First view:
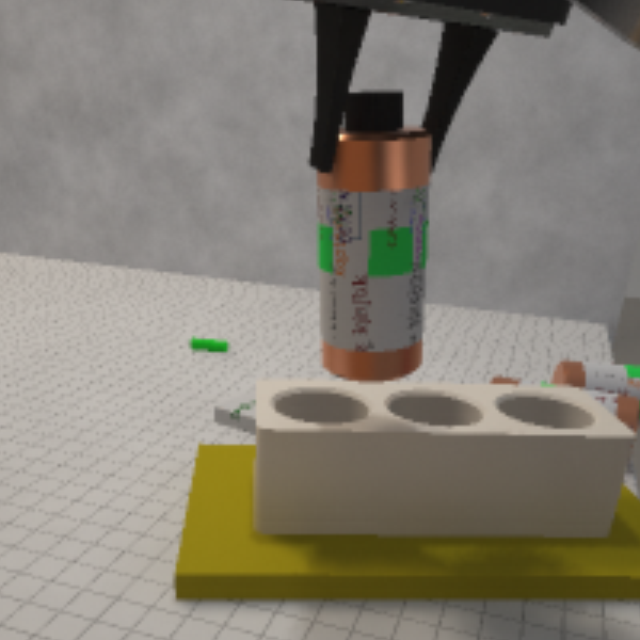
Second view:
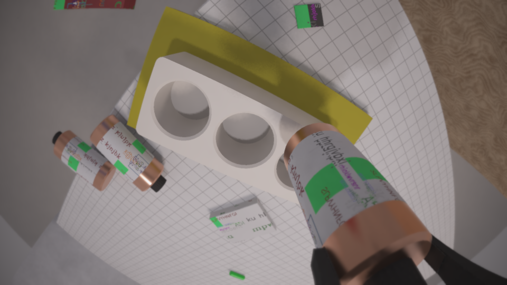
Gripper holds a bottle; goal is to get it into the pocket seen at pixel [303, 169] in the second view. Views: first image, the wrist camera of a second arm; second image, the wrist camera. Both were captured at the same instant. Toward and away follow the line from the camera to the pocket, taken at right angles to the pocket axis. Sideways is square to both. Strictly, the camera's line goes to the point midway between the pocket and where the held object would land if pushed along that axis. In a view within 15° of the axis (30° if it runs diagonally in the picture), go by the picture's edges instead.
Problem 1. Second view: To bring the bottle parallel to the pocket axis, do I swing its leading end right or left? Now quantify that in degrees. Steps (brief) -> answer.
Leading end at (314, 151)
50 mm back along its center line: (348, 205)
If it were straight, that would be at (338, 206)
The difference has a component of 9.8 px right
At about 2.2 px/mm, that's 9.8 / 2.2 = 4.5 mm
Its back end leans asin(4.5 / 50) = 5° that way, so its leading end points left
So: right, 5°

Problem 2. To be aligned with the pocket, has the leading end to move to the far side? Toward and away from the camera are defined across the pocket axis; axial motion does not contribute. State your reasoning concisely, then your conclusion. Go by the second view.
The second view: leading end at (314, 151), pocket at (303, 169)
The first view: leading end at (371, 365), pocket at (322, 404)
Let g be the gap along the axis, d the offset away from the second view's camera, and s the offset to the right in the second view
s ≈ 11.8 mm
In the second view it looks -8.2 mm out along the axis: 0.59 g + 0.81 d - 0.05 s = -8.2
In the first view it looks 17.0 mm out along the axis: 0.94 g + 0.18 d - 0.3 s = 17.0
Solving: g = 27.5 mm, d = -29.4 mm
So: yes

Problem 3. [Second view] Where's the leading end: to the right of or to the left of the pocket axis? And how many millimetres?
right, 11.8 mm
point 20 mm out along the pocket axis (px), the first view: (324, 362)
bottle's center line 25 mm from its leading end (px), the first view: (371, 305)
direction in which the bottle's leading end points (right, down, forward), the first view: [0.03, 0.88, 0.48]
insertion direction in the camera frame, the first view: [-0.05, 0.90, 0.43]
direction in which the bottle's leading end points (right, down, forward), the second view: [-0.10, -0.46, 0.88]
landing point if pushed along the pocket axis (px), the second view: (305, 133)
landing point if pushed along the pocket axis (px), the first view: (365, 427)

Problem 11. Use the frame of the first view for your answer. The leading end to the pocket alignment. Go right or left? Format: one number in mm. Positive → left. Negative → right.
20.1
